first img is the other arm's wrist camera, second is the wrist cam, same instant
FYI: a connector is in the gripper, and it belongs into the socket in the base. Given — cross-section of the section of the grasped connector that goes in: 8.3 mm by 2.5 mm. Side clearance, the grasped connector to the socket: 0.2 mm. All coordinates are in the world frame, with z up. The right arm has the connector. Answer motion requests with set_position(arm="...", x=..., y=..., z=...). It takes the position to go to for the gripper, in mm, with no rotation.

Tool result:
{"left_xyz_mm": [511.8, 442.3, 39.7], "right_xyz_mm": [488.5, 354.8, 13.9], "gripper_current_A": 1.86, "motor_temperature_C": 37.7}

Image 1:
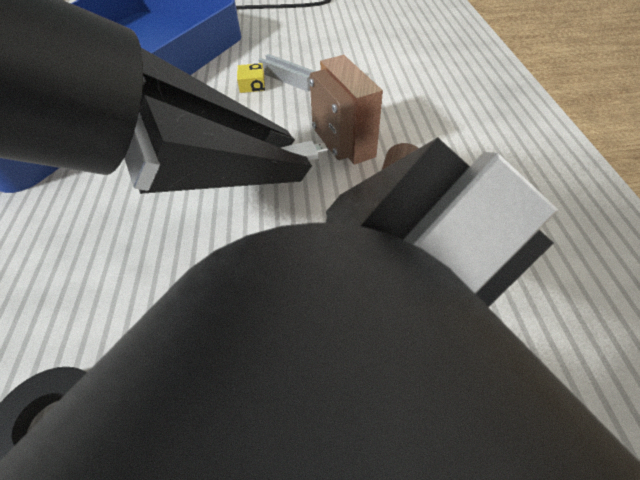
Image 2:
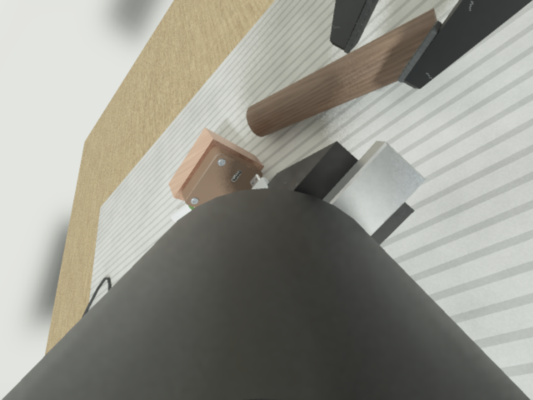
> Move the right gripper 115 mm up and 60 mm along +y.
set_position(arm="right", x=488.5, y=414.8, z=128.9)
